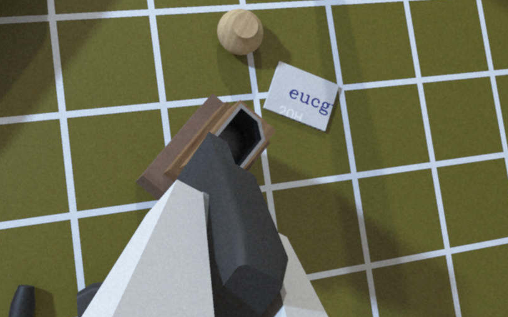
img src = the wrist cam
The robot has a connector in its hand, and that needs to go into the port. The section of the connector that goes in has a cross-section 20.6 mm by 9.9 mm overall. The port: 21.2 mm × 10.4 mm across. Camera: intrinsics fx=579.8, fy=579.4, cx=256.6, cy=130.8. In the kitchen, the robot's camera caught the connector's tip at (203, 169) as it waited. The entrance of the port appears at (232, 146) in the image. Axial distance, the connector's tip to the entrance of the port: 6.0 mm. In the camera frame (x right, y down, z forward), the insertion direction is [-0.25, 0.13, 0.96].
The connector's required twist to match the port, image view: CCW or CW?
CW
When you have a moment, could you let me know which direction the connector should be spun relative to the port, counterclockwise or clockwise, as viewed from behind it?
Clockwise
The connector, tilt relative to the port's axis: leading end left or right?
Right
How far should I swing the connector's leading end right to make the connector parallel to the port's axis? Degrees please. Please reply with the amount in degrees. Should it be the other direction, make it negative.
-2
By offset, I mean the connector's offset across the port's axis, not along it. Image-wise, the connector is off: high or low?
Low
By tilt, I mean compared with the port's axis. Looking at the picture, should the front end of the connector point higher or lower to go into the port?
lower
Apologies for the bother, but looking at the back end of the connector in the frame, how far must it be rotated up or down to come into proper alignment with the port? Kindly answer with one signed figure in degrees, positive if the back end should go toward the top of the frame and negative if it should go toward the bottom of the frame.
+30°
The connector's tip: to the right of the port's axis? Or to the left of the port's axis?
Left
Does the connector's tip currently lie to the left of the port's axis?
Yes
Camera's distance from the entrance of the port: 16.7 cm
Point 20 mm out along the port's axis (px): (248, 139)
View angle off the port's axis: 13°
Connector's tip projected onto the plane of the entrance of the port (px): (199, 171)
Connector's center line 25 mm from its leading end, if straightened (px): (220, 163)
